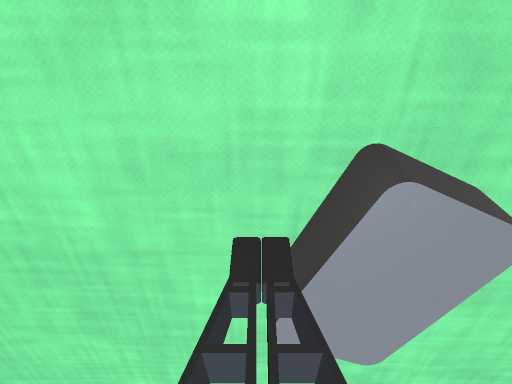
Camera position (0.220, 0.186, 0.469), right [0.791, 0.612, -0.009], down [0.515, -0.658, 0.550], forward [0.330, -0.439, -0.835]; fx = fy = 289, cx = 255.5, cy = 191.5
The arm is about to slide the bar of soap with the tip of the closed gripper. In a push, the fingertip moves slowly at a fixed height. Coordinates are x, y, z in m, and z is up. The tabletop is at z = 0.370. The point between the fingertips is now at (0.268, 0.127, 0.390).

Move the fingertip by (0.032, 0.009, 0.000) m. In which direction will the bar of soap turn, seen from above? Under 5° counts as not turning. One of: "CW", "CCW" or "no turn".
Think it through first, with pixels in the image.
The push goes from (261, 247) to (339, 270).
In the image, it goes mostly right.
The center of mass is at (371, 269). Projected to the push's height, it's at (376, 282).
The push's line passes through the center of mass.
Pushing right, through the center of mass, slides it with almost no turn.
Answer: no turn
